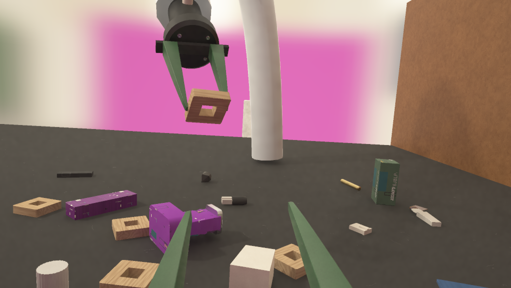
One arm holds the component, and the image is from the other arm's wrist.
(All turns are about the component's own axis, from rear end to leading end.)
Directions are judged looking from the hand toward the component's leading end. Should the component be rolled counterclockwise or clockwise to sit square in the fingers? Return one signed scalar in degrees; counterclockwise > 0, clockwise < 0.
-7
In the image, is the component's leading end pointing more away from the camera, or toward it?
toward
